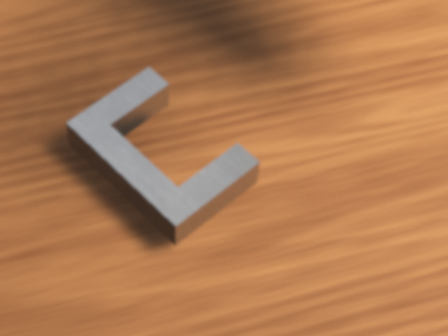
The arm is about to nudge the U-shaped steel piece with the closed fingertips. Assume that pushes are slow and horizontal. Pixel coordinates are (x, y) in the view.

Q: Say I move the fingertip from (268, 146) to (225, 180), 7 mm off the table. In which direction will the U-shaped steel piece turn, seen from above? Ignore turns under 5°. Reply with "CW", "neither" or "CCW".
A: CW
